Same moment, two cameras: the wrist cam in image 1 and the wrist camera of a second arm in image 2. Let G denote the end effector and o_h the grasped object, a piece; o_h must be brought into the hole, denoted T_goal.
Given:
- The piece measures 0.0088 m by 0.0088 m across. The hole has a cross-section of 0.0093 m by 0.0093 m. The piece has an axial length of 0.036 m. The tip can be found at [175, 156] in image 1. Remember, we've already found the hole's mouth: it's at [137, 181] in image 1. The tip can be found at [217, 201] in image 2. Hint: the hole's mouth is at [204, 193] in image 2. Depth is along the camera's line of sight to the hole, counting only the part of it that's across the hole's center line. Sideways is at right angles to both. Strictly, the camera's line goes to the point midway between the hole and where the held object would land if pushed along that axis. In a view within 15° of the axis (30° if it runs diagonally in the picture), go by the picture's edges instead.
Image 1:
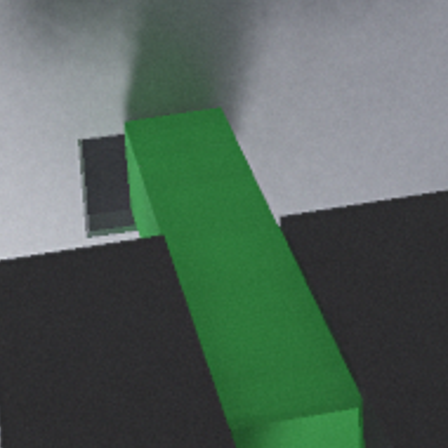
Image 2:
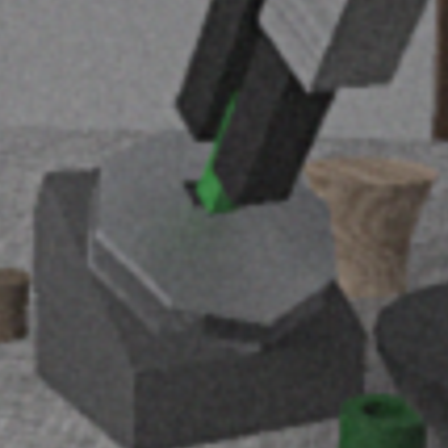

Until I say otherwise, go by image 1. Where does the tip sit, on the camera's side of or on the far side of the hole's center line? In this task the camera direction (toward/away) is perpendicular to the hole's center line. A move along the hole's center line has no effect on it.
camera's side
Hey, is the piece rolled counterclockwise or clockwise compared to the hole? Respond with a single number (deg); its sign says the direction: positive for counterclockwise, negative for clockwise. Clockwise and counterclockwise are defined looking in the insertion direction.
1
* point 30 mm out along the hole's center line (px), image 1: [221, 438]
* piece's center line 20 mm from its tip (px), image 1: [233, 306]
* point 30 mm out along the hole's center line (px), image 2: [238, 107]
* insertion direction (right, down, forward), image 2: [-0.16, 0.69, 0.71]
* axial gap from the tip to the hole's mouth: 0.1 mm
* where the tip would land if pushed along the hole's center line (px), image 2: [217, 202]
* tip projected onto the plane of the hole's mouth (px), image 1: [174, 155]
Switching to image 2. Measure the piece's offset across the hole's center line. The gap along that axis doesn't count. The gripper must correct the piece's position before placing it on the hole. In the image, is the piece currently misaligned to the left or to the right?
To the right
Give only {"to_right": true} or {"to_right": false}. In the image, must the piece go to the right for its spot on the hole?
{"to_right": false}
